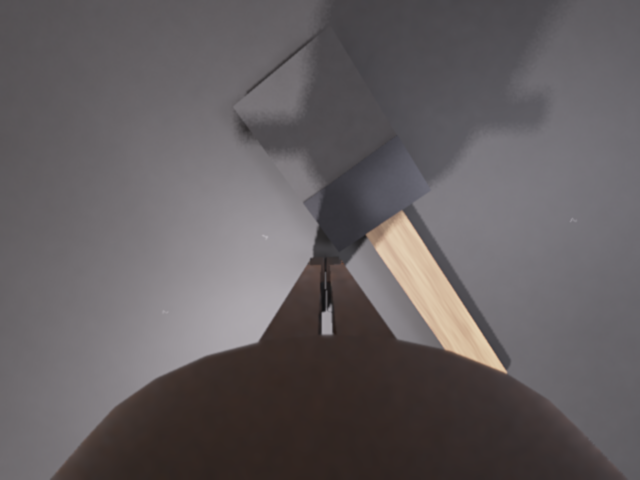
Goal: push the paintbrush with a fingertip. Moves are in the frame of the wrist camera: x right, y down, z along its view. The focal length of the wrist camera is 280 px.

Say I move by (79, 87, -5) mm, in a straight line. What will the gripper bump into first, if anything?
Nothing
